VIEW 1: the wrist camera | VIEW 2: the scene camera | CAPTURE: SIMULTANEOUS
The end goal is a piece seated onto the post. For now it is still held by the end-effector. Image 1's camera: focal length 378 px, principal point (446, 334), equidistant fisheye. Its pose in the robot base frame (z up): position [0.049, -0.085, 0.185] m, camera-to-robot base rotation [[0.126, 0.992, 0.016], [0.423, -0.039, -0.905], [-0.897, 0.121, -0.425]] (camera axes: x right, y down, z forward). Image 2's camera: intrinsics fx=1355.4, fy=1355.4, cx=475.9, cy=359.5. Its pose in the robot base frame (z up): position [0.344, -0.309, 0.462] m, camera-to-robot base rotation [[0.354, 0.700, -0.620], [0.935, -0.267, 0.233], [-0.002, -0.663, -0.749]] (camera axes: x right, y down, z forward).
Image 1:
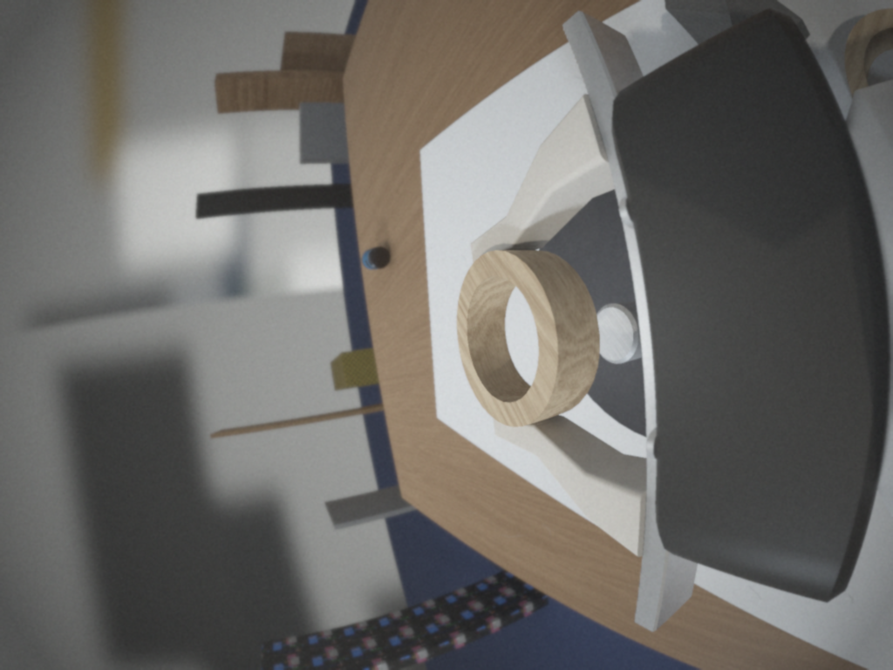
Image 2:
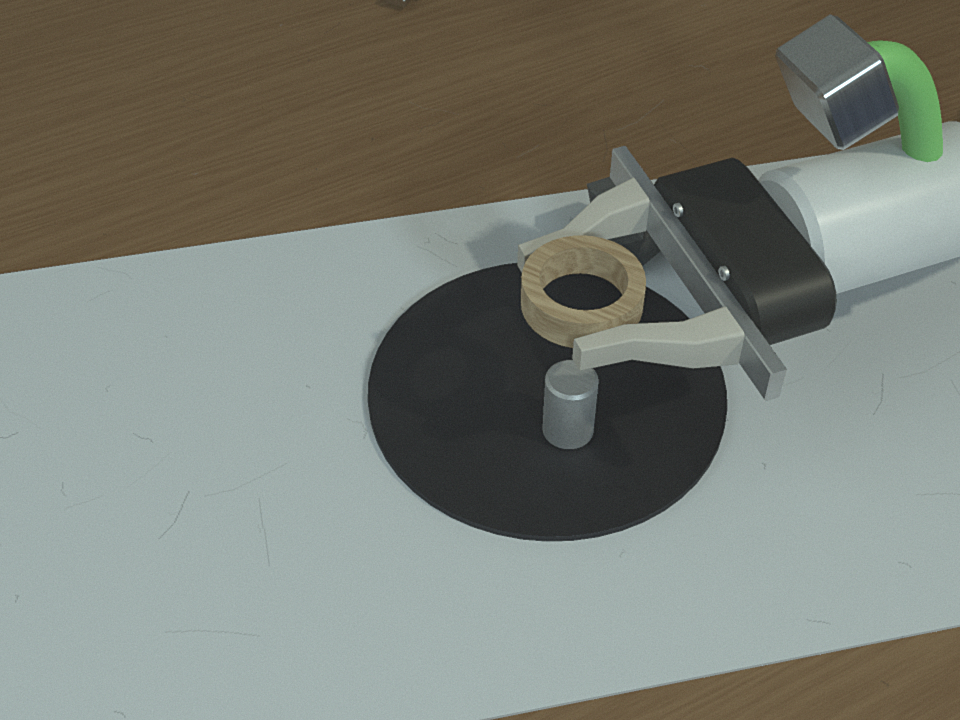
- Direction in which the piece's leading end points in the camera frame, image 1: [0.90, -0.12, 0.42]
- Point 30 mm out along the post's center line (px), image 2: (576, 321)
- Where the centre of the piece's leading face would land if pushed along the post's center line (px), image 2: (576, 367)
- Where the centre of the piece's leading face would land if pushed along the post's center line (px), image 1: (619, 320)
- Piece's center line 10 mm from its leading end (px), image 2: (583, 283)
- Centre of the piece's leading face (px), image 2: (581, 304)
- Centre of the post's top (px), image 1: (612, 334)
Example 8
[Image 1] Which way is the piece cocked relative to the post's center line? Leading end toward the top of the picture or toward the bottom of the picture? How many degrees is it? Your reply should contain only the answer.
0°
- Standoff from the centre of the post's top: 33 mm
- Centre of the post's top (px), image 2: (572, 377)
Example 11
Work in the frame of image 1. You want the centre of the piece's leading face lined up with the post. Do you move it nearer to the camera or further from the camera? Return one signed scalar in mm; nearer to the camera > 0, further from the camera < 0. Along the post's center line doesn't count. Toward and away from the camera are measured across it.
-4
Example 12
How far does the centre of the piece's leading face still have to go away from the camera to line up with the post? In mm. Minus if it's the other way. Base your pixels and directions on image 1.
+4
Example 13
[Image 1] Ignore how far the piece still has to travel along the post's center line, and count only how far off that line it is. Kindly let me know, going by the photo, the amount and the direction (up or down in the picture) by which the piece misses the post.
Up, 4 mm
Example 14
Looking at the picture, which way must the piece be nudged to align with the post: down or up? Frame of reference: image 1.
Down
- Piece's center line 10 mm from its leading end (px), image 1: (507, 338)
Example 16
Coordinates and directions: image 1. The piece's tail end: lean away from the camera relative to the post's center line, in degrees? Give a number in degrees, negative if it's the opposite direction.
0
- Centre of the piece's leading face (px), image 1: (538, 333)
